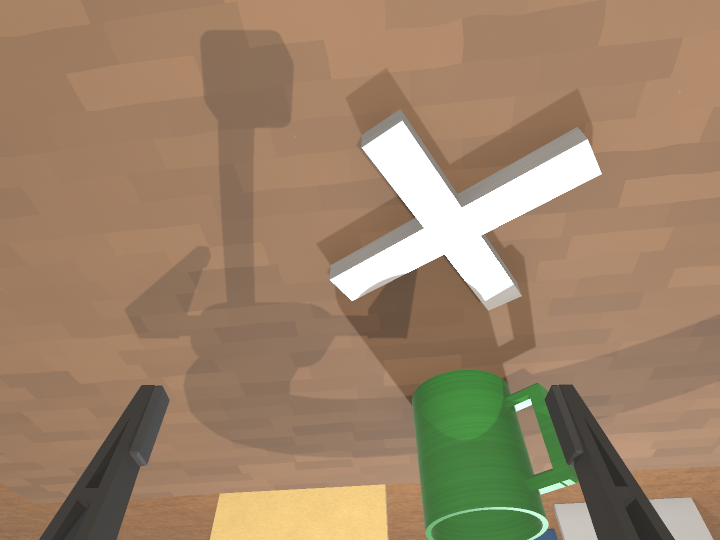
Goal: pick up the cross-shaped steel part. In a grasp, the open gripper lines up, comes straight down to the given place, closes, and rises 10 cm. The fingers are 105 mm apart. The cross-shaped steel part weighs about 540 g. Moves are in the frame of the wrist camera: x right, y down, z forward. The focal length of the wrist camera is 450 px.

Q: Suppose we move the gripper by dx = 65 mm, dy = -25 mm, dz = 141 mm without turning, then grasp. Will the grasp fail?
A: Yes

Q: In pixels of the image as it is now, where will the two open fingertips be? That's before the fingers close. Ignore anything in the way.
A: (380, 284) and (558, 284)

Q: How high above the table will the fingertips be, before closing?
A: 8 mm

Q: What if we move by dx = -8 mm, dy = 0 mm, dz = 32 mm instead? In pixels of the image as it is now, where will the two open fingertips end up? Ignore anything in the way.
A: (182, 367) and (485, 366)

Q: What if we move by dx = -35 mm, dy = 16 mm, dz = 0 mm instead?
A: (40, 450) and (421, 450)

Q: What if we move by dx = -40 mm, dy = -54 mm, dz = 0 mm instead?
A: (21, 198) and (402, 198)

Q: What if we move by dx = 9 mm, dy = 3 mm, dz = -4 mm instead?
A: (195, 407) and (586, 406)
